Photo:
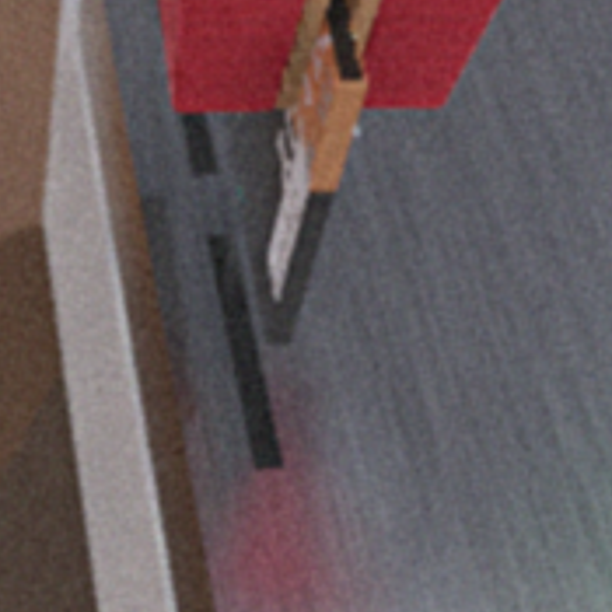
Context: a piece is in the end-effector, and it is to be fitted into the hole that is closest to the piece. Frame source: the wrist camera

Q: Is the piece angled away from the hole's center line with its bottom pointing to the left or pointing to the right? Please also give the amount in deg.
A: 0°
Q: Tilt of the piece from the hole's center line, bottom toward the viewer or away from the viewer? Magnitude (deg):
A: 0°
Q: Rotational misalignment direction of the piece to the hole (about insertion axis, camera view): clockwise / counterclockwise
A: clockwise
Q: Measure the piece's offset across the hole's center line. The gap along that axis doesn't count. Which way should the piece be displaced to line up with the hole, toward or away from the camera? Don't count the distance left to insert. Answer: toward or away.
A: toward
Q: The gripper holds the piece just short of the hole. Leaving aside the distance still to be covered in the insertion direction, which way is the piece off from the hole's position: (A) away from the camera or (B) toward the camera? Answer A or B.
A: A
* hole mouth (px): [243, 346]
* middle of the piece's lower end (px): [256, 232]
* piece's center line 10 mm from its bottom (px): [274, 157]
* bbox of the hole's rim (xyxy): [205, 233, 284, 470]
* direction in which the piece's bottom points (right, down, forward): [0.00, 0.60, 0.80]
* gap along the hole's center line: 4.8 mm
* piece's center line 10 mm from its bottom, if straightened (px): [274, 157]
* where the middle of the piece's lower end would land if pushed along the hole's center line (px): [248, 265]
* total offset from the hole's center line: 8.8 mm
